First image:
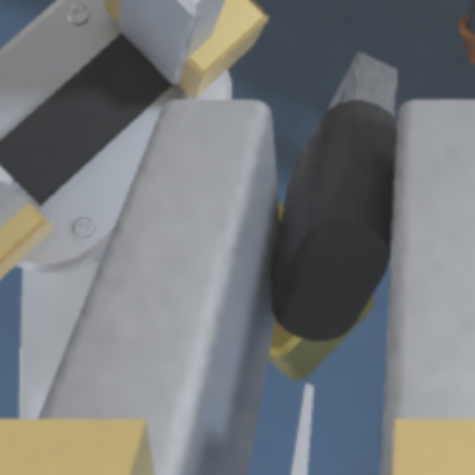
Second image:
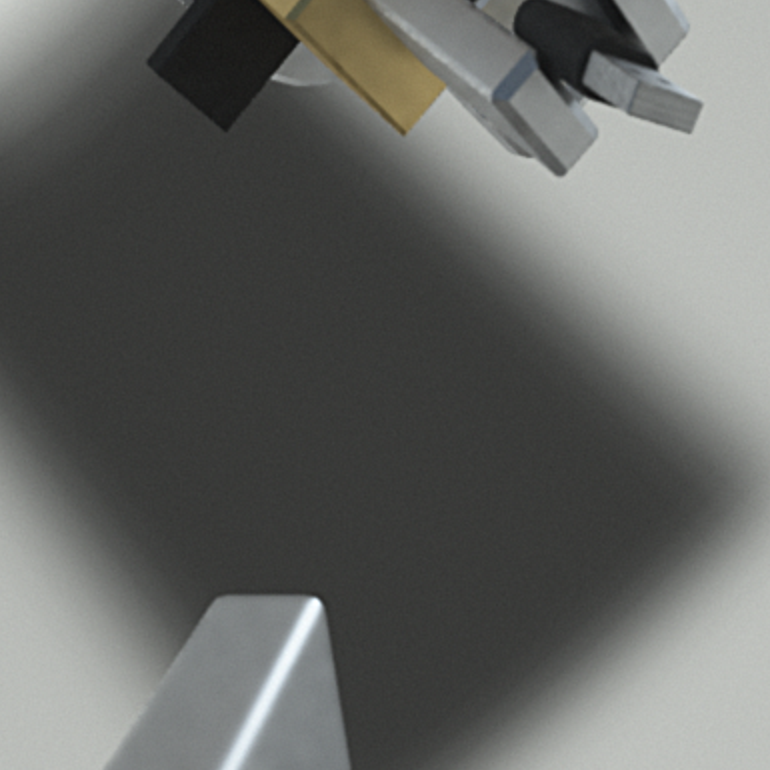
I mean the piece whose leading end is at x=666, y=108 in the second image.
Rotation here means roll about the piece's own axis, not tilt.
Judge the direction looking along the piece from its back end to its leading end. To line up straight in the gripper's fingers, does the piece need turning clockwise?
no
